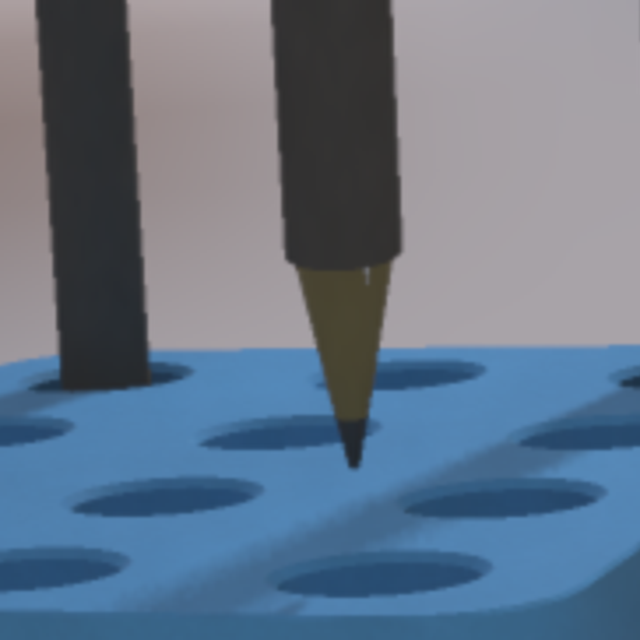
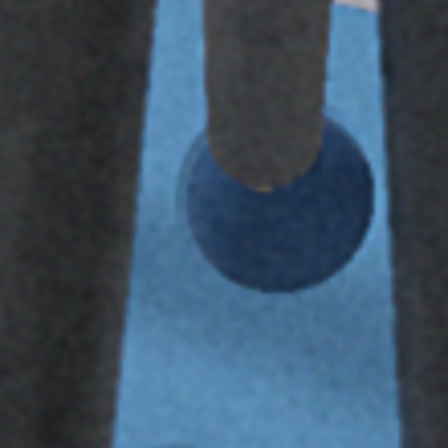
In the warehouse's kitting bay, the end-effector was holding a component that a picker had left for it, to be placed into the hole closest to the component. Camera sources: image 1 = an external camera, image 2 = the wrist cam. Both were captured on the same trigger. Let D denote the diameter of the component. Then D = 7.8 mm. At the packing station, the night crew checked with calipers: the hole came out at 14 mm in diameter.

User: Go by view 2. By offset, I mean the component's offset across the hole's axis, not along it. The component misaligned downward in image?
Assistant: Yes
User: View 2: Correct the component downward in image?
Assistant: No
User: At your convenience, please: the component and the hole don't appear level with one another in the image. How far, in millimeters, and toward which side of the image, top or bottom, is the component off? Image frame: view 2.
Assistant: Toward the bottom, 1.3 mm
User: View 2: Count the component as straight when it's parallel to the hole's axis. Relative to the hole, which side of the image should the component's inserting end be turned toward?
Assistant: Right
